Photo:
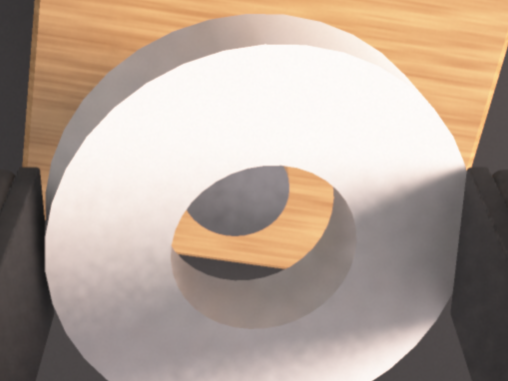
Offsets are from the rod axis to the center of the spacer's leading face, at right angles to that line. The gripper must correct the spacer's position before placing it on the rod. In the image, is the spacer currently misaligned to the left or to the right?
To the right
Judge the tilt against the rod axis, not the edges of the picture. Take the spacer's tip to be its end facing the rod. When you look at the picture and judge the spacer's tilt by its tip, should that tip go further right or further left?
The tip should go further right.
